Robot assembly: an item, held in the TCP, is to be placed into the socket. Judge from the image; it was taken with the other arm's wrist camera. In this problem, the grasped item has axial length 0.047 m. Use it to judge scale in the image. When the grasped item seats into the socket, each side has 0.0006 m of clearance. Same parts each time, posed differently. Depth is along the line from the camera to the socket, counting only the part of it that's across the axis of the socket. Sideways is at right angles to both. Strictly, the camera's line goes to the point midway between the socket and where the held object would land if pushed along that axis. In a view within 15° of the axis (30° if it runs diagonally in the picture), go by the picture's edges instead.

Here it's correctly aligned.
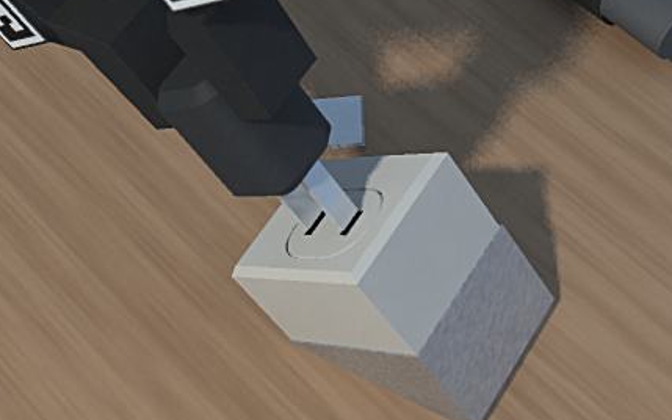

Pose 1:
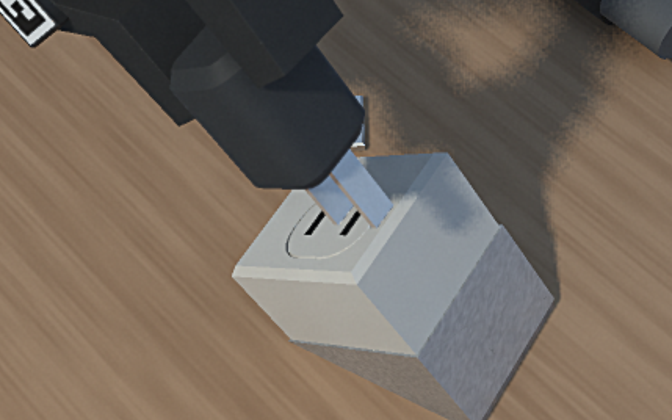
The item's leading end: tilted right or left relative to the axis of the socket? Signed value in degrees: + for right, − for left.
0
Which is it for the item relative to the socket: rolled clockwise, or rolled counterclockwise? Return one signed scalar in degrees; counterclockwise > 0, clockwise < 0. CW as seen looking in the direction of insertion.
-3
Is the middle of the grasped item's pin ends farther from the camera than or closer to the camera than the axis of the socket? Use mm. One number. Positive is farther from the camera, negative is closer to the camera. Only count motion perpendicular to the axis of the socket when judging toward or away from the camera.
-26.4
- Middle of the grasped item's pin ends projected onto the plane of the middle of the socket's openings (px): (391, 250)

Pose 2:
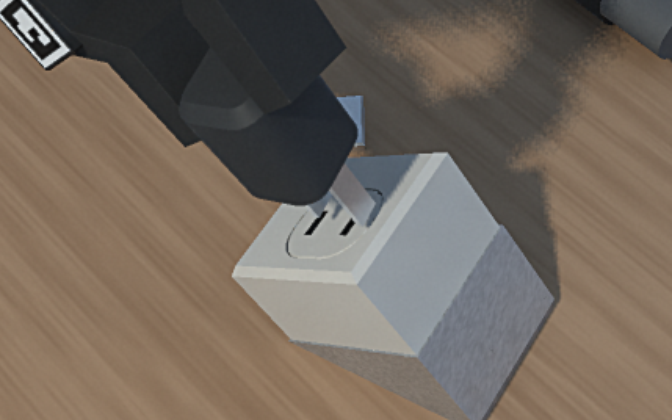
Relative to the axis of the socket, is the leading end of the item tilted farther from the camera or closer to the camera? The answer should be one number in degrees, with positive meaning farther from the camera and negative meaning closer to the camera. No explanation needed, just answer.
16
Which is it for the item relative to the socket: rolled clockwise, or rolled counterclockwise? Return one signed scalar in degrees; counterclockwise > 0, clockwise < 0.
0
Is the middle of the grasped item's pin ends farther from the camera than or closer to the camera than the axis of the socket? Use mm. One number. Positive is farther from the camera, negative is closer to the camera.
-6.4
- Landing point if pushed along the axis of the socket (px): (354, 222)

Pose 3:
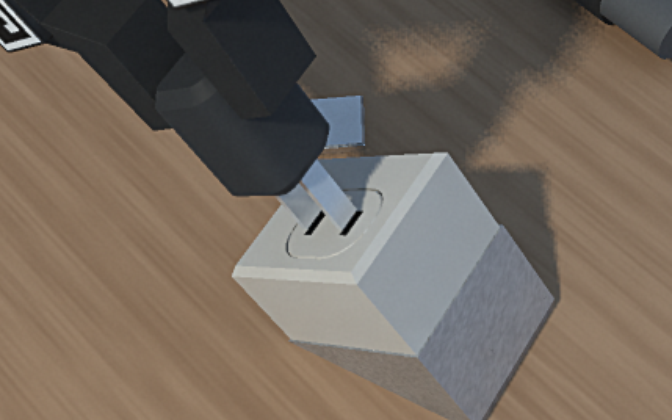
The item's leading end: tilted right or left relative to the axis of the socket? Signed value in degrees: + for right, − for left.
0
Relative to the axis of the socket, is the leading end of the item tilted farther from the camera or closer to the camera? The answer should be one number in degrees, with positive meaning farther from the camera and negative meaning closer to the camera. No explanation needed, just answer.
0
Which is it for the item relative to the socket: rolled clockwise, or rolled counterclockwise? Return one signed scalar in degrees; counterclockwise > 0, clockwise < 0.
0
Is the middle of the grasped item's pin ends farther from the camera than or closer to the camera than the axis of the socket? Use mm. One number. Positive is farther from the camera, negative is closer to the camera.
-0.6
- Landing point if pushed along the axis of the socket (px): (333, 224)

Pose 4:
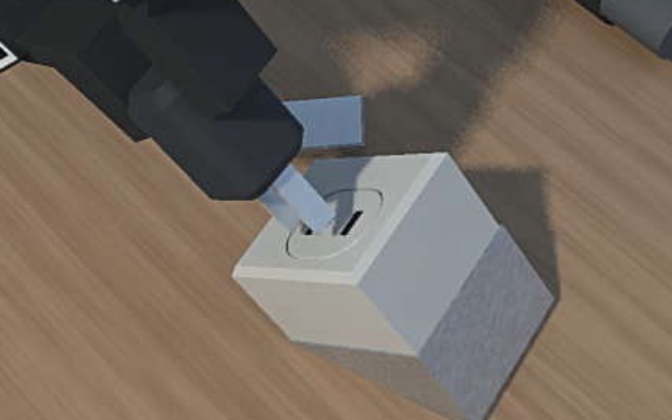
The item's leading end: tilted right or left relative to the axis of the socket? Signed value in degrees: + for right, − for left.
2
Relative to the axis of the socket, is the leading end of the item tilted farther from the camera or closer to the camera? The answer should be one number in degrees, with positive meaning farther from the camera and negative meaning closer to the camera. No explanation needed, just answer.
-4
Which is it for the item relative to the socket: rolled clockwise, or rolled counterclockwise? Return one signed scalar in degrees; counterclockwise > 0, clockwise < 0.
-7
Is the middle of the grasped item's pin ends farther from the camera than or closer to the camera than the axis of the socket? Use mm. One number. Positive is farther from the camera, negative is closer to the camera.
-2.1
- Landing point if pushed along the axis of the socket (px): (323, 237)

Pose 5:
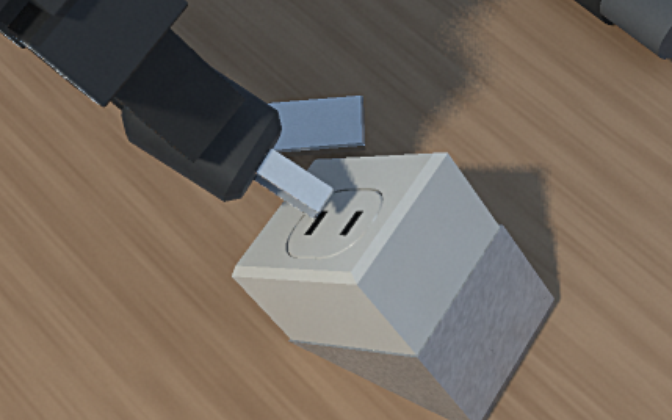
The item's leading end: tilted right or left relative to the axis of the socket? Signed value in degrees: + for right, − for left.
18
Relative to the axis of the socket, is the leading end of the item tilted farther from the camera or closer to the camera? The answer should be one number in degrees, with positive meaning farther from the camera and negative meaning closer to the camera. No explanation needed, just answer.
-26
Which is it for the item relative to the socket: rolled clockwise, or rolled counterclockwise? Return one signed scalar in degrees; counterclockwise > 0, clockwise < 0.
-16
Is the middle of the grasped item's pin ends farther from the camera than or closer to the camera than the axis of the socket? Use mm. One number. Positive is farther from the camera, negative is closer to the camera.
2.3
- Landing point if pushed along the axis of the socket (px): (333, 216)

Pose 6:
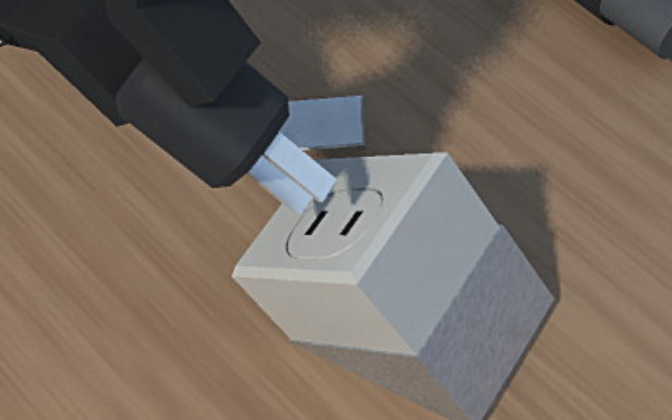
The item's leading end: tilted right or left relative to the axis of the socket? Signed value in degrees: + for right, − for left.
11
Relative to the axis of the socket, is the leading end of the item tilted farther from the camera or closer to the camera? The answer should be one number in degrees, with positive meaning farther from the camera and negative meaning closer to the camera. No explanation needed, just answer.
-17
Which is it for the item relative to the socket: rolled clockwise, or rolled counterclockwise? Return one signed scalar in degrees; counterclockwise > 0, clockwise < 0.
0
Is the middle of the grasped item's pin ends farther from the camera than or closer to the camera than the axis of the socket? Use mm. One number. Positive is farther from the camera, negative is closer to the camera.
-1.4
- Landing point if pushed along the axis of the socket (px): (338, 222)

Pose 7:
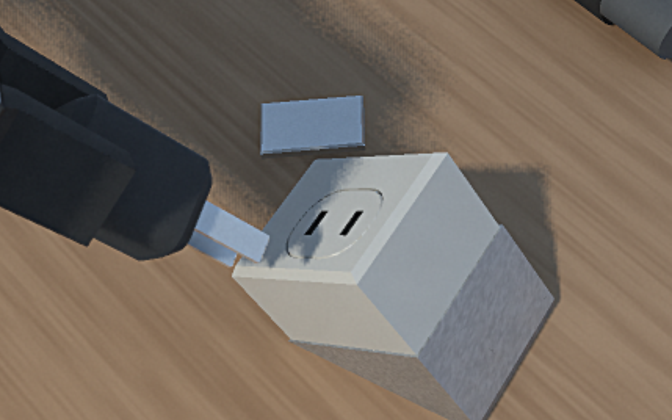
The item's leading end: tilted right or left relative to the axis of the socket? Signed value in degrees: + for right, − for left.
18
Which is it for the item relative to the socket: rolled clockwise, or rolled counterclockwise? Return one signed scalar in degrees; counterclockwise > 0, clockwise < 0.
1
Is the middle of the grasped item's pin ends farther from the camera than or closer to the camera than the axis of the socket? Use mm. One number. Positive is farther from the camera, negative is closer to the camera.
-10.6
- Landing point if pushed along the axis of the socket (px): (286, 292)
